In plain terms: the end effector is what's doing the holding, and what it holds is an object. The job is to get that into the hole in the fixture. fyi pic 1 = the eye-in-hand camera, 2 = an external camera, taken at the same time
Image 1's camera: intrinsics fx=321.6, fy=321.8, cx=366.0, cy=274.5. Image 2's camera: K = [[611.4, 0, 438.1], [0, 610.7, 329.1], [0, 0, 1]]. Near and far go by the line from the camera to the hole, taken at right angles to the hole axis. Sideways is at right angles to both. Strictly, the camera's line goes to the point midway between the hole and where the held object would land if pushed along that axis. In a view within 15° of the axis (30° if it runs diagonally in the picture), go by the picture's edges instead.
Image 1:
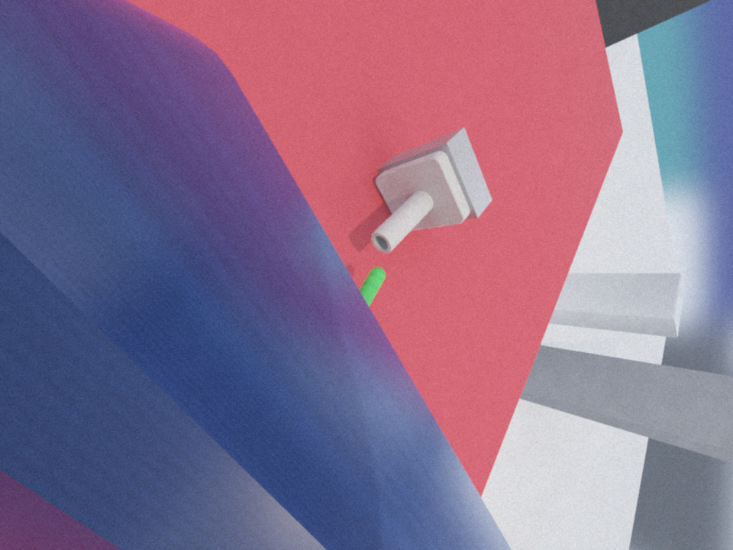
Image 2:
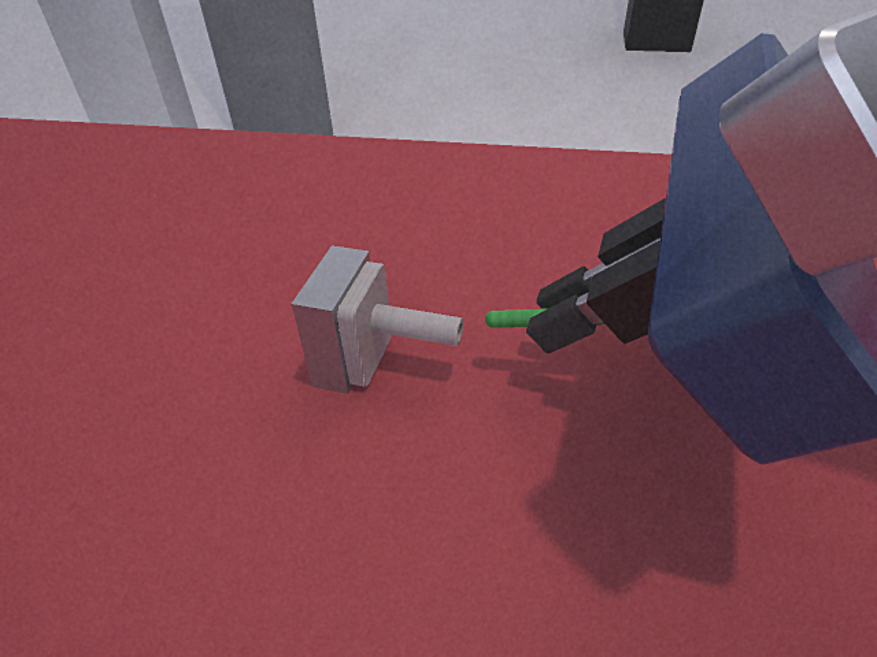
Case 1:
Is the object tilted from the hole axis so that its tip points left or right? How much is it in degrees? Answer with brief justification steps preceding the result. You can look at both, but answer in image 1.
Tip at (380, 269)
10 mm back along its center line: (371, 285)
If it were straight, that would be at (367, 283)
The difference has a component of 4.2 px right
At about 2.3 px/mm, that's 4.2 / 2.3 = 1.8 mm
Its tail end leans asin(1.8 / 10) = 10° that way, so its tip points left
=> left, 10°
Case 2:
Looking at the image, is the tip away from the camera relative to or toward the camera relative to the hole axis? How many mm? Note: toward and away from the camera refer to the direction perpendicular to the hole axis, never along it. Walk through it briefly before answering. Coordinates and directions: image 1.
Image 1: tip at (380, 269), hole at (380, 243)
Image 2: tip at (485, 319), hole at (460, 332)
Let g be the gap along the axis, d the offset away from image 1's camera, and s the offset to the right in image 1
s ≈ 8.3 mm
In image 1 it looks 8.4 mm out along the axis: 0.82 g + 0.57 d - 0.02 s = 8.4
In image 2 it looks 9.3 mm out along the axis: 0.98 g + 0.17 d + 0.06 s = 9.3
Solving: g = 8.5 mm, d = 2.8 mm
=> away, 2.8 mm
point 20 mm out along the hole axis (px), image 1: (353, 270)
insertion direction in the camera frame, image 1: [0.60, -0.63, 0.49]
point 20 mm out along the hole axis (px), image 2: (508, 340)
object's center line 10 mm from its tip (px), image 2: (509, 318)
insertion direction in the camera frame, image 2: [-0.96, -0.17, 0.22]
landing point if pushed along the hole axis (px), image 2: (465, 316)
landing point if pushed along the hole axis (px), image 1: (391, 258)
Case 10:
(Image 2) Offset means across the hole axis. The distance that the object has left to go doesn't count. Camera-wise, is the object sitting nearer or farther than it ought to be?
farther
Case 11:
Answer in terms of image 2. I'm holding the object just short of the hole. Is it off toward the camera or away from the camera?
It's off away from the camera.
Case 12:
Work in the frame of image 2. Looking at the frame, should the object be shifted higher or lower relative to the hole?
Lower
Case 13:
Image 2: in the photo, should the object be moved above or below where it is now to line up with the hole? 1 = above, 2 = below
2
